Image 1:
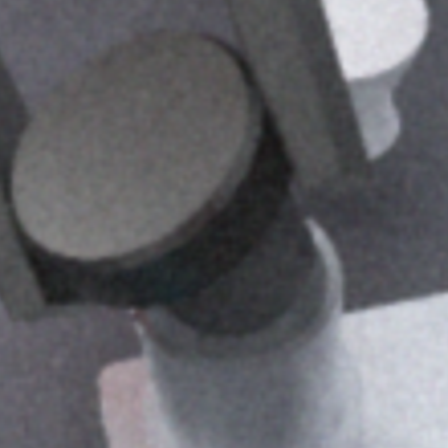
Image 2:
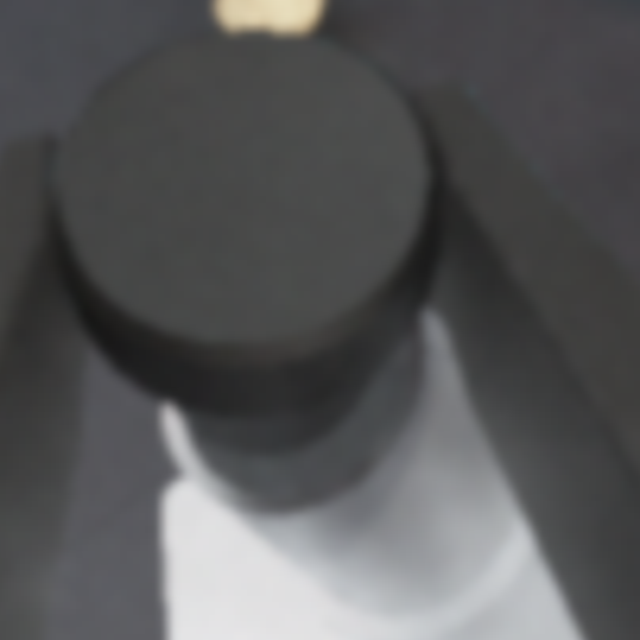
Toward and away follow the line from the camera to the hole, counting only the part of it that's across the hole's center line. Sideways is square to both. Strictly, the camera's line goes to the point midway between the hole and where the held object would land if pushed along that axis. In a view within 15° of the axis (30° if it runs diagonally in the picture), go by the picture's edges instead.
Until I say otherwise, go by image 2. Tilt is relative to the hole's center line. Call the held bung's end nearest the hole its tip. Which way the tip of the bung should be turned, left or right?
It should be turned to the right.

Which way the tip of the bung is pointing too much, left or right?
It points too much to the left.

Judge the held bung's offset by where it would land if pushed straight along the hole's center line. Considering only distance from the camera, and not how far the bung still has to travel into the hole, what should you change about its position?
Move it closer to the camera

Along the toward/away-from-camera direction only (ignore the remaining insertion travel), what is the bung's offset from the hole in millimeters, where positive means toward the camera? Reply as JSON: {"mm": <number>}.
{"mm": -1}

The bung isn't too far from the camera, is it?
Yes, it is.
